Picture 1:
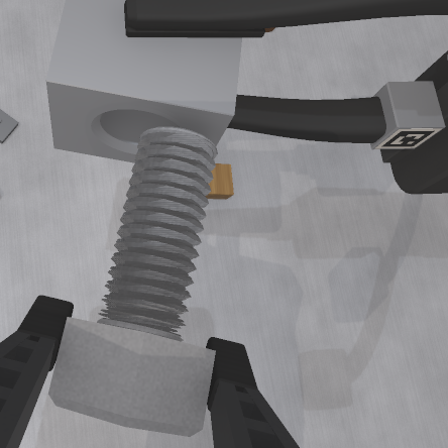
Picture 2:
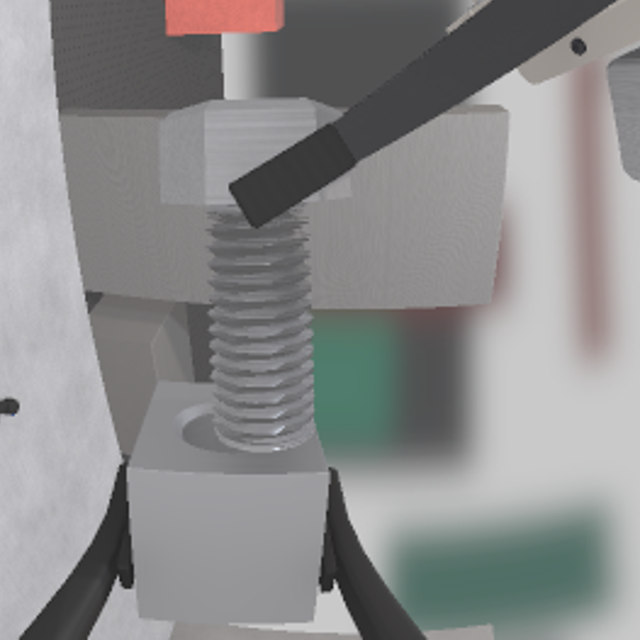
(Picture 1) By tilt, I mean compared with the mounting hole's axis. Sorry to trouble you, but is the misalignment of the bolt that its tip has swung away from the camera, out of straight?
No
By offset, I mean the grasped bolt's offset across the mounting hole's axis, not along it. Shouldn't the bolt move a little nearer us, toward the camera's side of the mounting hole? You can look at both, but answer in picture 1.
No
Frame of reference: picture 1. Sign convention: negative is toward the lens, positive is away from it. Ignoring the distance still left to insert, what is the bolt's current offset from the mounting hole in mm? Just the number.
-6
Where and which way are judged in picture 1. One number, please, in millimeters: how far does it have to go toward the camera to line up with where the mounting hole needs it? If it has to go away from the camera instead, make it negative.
-6 mm
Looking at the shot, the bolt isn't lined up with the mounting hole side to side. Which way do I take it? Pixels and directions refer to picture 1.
Left
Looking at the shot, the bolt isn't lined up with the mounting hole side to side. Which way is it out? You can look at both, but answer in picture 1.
Right
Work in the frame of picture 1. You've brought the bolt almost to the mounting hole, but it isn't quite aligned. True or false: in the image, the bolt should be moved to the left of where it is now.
True
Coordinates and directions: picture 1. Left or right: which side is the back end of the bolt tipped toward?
Left
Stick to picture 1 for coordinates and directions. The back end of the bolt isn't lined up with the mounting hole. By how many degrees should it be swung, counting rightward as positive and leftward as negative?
+3°
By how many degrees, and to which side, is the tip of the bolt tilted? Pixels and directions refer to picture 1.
3° to the right
